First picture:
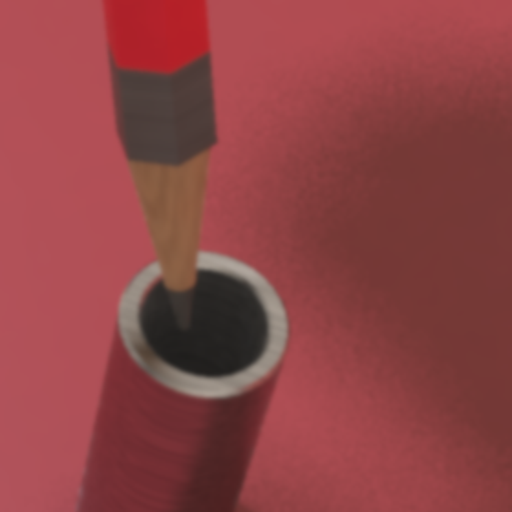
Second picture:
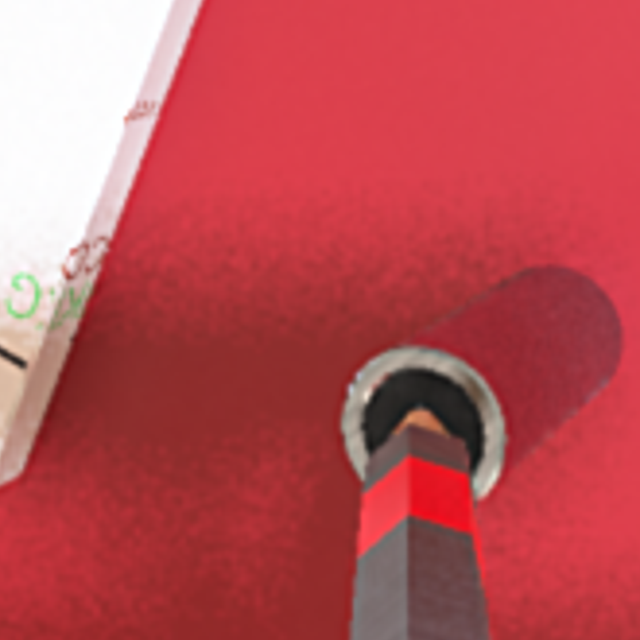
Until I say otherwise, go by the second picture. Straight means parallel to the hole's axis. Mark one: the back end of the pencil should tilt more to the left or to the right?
left

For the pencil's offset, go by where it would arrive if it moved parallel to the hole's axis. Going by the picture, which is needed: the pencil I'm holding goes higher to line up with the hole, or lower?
lower

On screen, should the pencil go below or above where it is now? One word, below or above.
below
